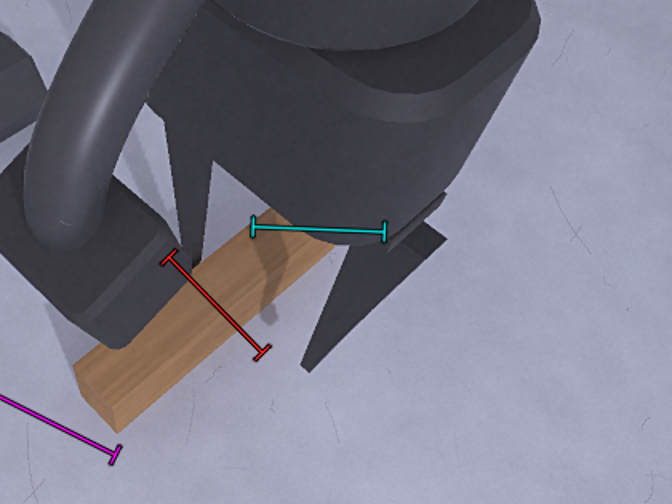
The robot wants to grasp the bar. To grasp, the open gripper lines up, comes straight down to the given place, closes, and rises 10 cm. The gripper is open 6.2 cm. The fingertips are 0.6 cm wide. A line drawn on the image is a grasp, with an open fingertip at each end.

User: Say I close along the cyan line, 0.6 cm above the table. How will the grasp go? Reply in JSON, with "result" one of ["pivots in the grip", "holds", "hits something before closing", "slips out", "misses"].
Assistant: {"result": "slips out"}
